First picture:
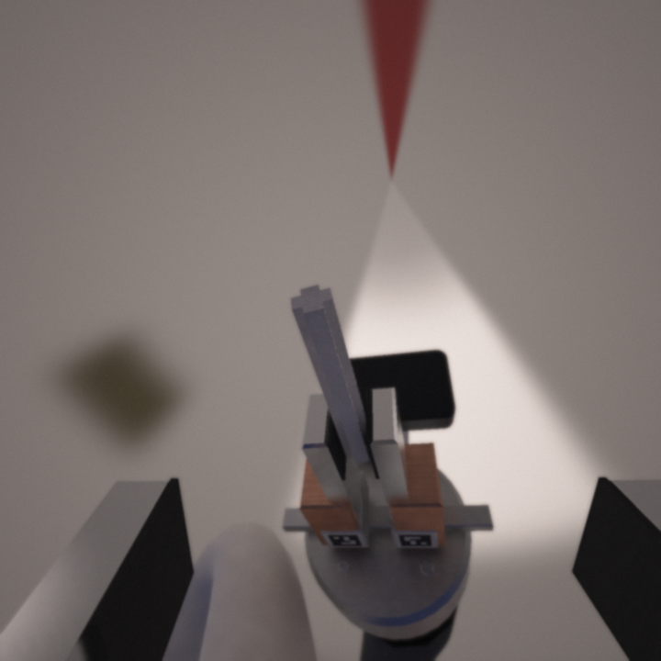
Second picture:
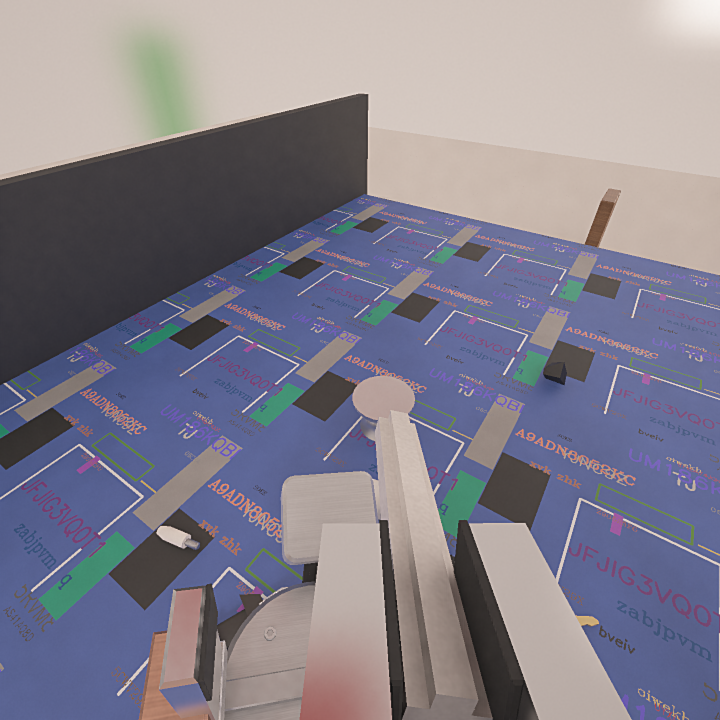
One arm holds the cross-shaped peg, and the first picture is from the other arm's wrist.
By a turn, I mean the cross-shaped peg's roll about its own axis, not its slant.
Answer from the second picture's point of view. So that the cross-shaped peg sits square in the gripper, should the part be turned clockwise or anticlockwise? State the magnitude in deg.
12 degrees anticlockwise
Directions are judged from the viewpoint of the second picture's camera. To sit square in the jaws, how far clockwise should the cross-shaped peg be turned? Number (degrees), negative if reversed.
-12
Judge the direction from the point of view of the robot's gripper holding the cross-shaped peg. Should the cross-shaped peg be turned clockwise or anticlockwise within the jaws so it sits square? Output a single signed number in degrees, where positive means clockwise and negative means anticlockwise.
-12
